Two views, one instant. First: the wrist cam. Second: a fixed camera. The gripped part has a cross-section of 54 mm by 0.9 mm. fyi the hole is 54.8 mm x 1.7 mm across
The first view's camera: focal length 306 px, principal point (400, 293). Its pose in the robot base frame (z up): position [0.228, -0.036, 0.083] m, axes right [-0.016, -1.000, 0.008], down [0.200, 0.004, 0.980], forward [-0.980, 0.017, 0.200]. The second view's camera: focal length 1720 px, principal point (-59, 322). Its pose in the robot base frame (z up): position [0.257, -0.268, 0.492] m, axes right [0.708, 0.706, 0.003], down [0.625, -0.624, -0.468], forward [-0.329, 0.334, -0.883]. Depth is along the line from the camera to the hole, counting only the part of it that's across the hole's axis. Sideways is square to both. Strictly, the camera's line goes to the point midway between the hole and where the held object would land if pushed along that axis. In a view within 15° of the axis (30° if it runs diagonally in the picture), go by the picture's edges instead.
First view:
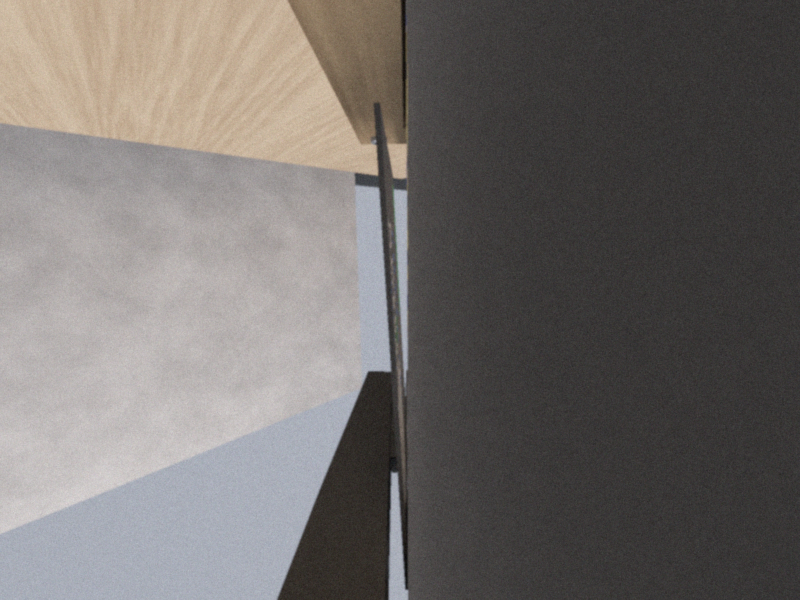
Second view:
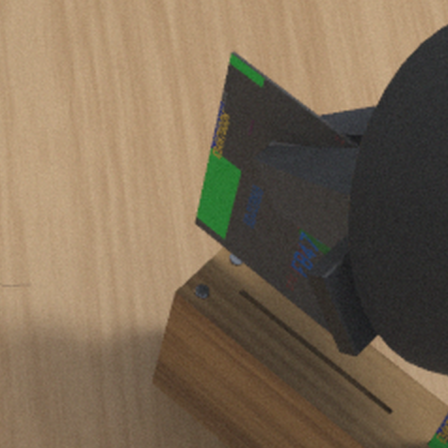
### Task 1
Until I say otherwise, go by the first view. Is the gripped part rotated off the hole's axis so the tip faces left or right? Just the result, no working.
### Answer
left

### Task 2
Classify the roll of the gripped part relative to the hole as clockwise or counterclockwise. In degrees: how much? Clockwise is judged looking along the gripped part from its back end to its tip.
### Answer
0.4° clockwise

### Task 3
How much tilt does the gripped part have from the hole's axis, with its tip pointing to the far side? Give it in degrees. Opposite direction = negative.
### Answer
0.2

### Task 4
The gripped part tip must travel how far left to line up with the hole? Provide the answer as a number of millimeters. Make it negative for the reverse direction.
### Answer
-3.9

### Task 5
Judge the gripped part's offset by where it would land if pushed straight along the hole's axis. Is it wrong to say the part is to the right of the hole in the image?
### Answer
Yes

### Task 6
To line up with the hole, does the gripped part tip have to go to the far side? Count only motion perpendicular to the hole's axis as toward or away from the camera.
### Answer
no

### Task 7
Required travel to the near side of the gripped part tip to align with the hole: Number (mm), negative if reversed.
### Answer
22.7
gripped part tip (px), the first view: (386, 151)
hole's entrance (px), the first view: (407, 67)
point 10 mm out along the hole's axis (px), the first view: (408, 140)
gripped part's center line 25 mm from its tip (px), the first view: (393, 262)
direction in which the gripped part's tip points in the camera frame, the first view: [-0.05, -0.98, -0.20]
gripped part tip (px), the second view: (267, 280)
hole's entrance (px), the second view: (314, 350)
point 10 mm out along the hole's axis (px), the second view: (321, 334)
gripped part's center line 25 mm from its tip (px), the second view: (280, 238)
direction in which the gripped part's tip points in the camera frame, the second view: [0.03, 0.44, 0.90]
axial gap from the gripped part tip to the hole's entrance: 6.2 mm
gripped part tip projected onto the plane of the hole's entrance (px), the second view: (263, 291)
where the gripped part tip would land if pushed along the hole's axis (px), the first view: (386, 121)

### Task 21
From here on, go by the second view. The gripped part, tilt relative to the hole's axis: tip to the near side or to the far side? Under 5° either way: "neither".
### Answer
neither

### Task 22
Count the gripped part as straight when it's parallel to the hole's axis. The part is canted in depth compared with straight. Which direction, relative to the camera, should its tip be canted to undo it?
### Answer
Toward the camera
